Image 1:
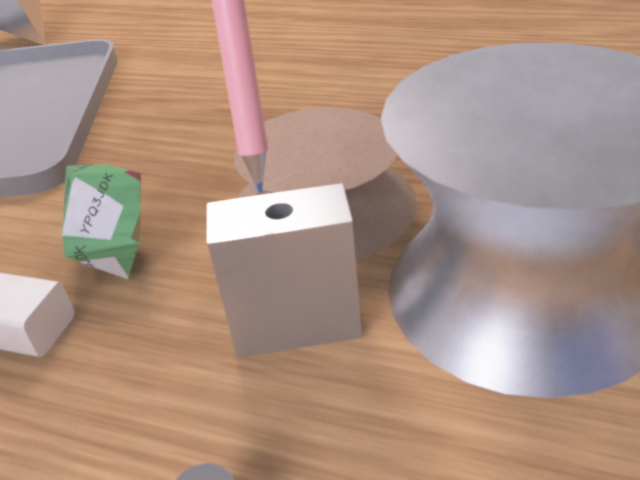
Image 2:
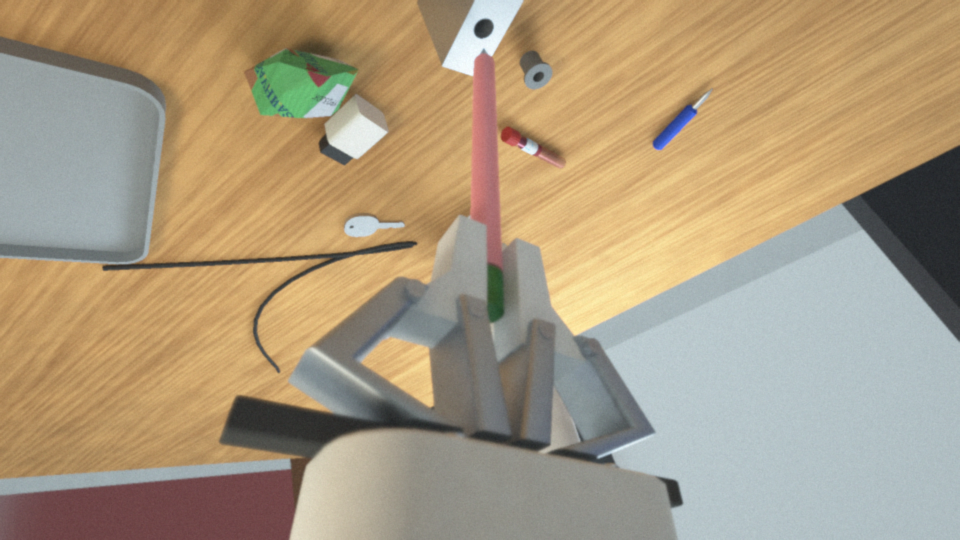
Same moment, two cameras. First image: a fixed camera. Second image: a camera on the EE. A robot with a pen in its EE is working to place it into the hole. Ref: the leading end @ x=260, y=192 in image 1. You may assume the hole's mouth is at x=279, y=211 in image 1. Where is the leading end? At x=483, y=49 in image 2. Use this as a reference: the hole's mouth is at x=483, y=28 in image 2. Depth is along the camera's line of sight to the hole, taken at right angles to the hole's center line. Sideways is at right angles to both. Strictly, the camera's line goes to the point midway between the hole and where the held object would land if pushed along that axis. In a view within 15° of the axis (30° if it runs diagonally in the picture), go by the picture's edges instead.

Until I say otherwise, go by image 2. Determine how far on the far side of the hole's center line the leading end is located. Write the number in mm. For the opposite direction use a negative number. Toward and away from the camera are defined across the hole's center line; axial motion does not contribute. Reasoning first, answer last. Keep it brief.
Image 2: leading end at x=483, y=49, hole at x=483, y=28
Image 1: leading end at x=260, y=192, hole at x=279, y=211
Let g be the gap along the axis, d the offset away from image 2's camera, and s the offset to the right in image 2
s ≈ -3.9 mm
In image 2 it looks 7.2 mm out along the axis: 0.6 g + 0.8 d + 0.01 s = 7.2
In image 1 it looks 6.7 mm out along the axis: 0.81 g - 0.47 d - 0.36 s = 6.7
Solving: g = 8.2 mm, d = 2.9 mm
Answer: +2.9
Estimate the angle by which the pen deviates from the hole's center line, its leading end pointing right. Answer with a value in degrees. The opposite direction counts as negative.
+11
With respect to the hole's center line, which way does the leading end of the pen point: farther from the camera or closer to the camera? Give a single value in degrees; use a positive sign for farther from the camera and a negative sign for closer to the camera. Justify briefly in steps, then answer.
Leading end at x=483, y=49
50 mm back along its center line: x=484, y=111
If it were straight, that would be at x=520, y=124
The difference has a component of 23.8 px closer to the camera
At about 1.8 px/mm, that's 23.8 / 1.8 = 13.2 mm
Its rear end leans asin(13.2 / 50) = 15° that way, so its leading end points farther from the camera
Answer: +15
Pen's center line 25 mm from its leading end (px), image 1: x=247, y=114
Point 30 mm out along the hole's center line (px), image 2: x=504, y=70
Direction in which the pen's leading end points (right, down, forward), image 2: [0.00, -0.78, 0.62]
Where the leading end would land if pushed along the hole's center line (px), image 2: x=478, y=38
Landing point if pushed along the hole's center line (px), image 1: x=264, y=213
